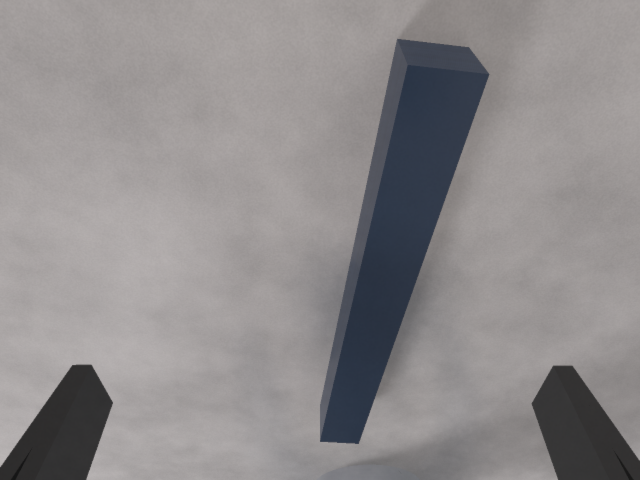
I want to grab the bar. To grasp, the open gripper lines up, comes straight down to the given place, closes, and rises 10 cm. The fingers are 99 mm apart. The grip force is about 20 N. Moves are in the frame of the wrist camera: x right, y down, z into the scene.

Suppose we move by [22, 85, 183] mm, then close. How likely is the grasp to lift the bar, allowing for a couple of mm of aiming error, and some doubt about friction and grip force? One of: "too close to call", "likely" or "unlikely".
too close to call
